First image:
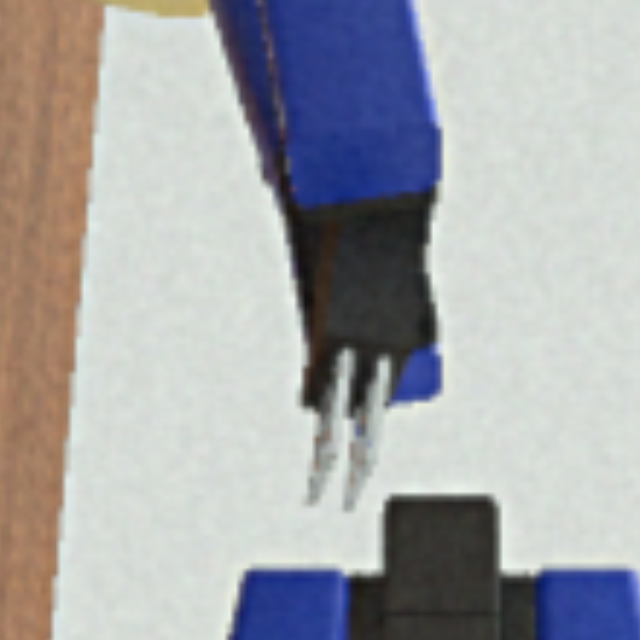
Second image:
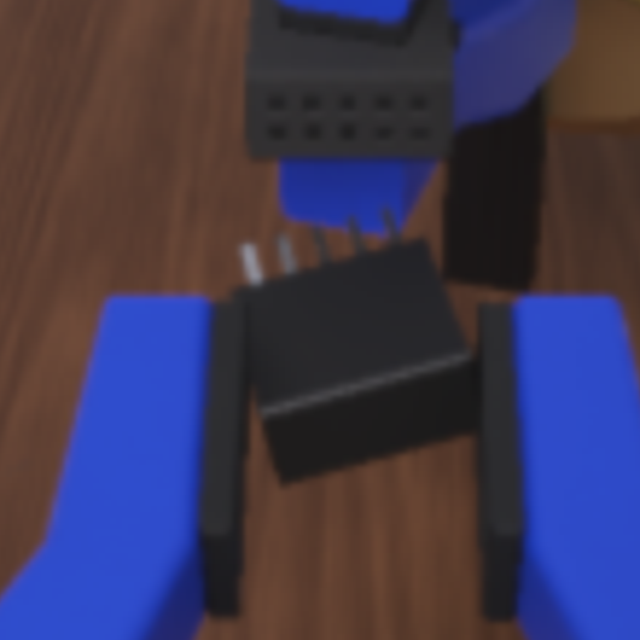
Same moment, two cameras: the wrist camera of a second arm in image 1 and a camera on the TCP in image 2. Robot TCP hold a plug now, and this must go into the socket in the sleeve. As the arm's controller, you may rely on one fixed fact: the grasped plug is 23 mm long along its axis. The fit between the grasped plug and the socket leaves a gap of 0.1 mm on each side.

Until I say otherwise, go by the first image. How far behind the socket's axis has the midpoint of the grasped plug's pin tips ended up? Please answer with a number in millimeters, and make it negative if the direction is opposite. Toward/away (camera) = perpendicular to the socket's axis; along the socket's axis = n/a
2.2
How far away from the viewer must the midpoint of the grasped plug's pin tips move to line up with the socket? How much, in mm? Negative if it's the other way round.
-2.2
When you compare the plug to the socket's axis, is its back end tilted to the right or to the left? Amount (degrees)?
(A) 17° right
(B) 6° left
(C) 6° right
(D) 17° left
C
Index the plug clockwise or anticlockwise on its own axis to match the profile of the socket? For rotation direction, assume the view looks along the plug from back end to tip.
Clockwise
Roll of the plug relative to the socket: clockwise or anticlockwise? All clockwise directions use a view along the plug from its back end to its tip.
Anticlockwise
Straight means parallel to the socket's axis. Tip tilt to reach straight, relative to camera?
10° toward the camera.
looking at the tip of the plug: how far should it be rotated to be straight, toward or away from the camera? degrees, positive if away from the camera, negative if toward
-10°
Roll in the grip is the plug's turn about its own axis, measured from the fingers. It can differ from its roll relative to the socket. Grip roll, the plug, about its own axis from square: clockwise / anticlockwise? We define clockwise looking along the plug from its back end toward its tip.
Anticlockwise
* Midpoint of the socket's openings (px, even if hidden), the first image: (440, 548)
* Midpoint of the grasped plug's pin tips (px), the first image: (340, 484)
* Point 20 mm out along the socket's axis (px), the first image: (440, 295)
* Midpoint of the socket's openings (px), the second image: (348, 119)
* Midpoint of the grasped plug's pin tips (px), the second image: (320, 245)
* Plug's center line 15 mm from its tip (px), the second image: (354, 354)
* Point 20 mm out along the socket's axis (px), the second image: (346, 285)
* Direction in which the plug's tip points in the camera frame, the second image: [-0.15, -0.53, 0.84]
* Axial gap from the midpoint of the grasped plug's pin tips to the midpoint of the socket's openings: 6.0 mm
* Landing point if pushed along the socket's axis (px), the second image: (322, 198)
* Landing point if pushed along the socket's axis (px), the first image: (338, 562)
